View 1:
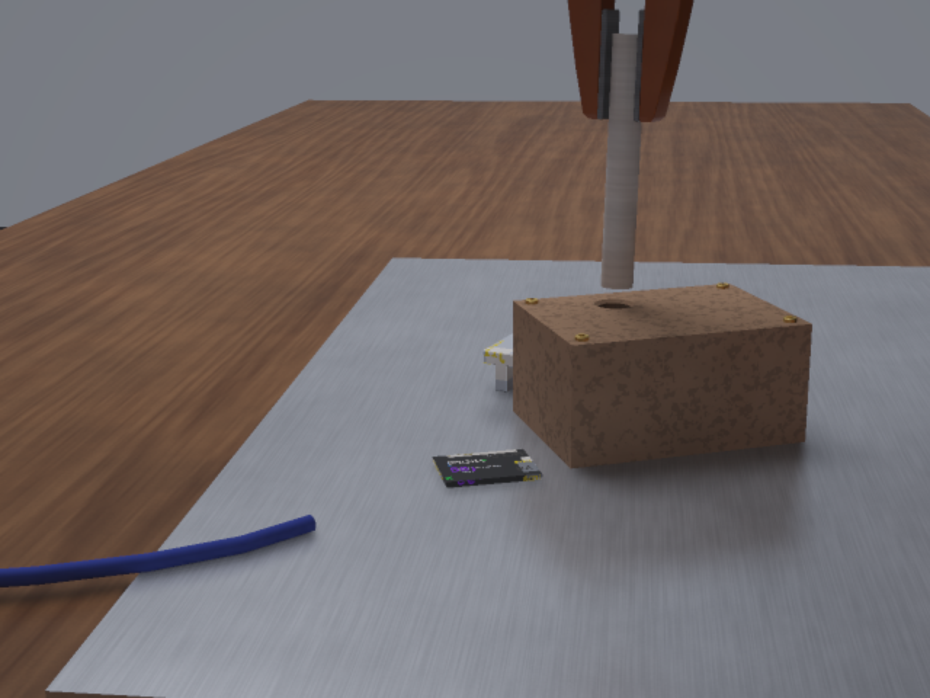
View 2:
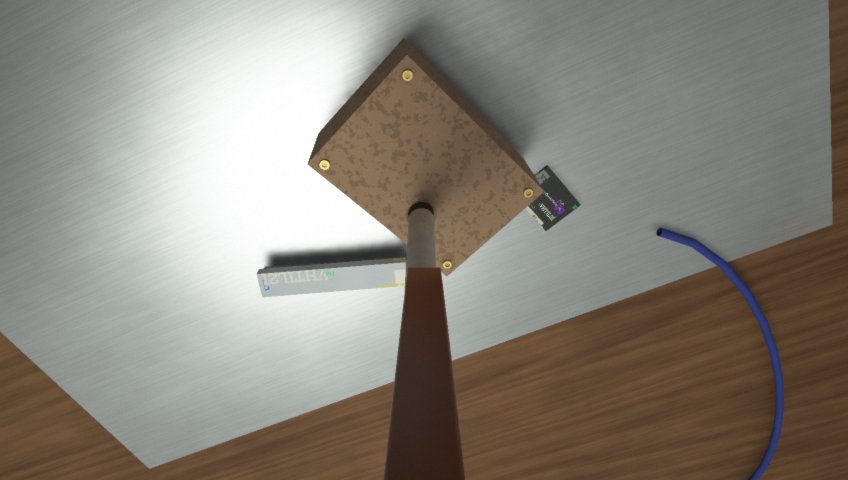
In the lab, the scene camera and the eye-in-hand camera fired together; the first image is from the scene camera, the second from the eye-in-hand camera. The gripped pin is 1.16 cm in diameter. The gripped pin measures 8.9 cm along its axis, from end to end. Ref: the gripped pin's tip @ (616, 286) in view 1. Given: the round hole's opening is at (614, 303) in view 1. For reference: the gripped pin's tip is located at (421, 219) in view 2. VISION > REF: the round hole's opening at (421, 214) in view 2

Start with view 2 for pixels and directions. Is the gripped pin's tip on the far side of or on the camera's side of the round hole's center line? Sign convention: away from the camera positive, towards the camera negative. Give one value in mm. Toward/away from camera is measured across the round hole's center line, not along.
-1

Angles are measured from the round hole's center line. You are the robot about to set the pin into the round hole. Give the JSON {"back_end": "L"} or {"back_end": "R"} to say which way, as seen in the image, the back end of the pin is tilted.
{"back_end": "L"}
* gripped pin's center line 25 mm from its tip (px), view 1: (620, 217)
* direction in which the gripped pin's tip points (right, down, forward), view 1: [-0.03, 0.97, 0.23]
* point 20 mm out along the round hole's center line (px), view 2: (423, 235)
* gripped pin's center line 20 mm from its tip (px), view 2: (421, 241)
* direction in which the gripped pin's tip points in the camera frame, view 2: [0.00, -0.49, 0.87]
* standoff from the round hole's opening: 6 mm
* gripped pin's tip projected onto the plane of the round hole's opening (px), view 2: (420, 213)
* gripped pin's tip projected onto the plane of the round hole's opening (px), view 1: (616, 303)

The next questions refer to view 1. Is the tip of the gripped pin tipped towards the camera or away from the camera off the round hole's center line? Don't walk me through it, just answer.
towards
